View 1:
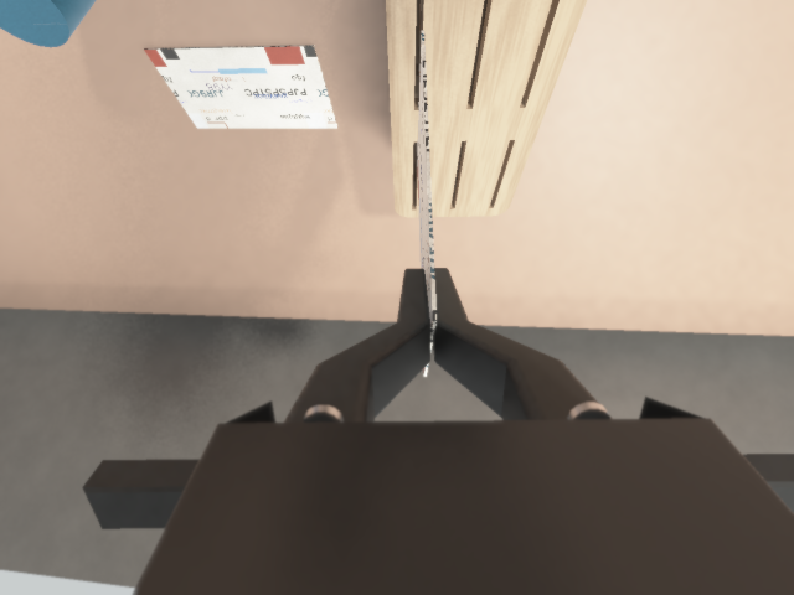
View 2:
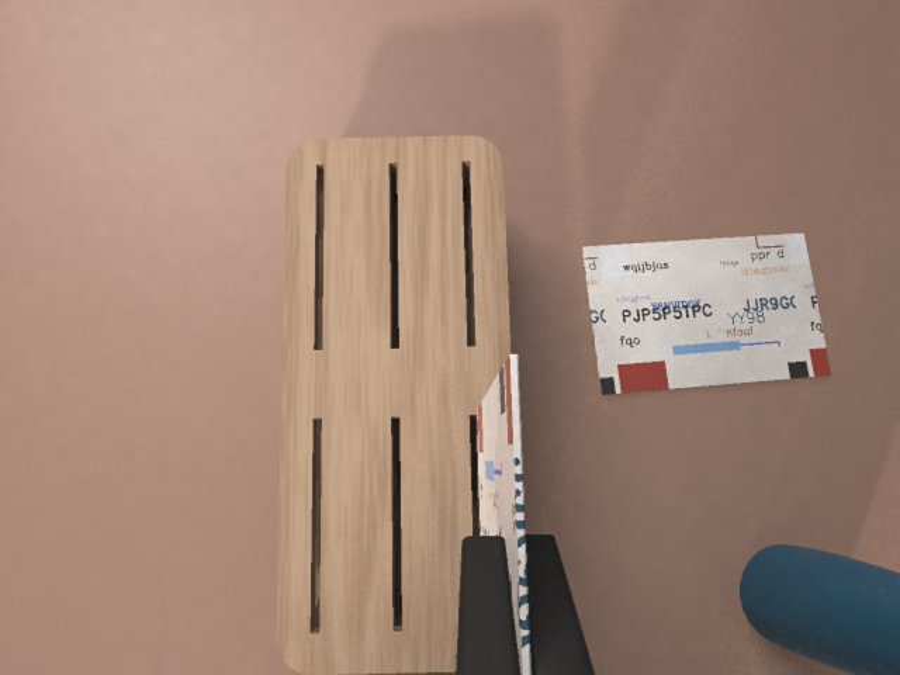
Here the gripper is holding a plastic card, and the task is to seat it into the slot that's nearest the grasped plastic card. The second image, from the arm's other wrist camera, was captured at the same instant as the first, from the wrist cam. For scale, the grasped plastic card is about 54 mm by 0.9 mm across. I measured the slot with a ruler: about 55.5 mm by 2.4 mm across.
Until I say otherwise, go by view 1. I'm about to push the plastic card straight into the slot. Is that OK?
Yes. It's lined up and straight, so guide it straight in.
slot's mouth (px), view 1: [418, 51]
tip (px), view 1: [420, 103]
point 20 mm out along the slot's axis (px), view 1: [420, 94]
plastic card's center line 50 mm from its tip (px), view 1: [424, 234]
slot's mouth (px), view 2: [476, 519]
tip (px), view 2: [481, 526]
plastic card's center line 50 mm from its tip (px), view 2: [498, 556]
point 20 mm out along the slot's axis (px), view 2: [480, 525]
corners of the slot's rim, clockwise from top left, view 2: [469, 415], [478, 414], [484, 629], [475, 629]
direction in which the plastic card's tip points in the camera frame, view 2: [0.00, 0.18, 0.98]
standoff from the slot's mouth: 24.0 mm
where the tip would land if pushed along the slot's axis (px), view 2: [477, 518]
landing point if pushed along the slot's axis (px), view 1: [418, 51]
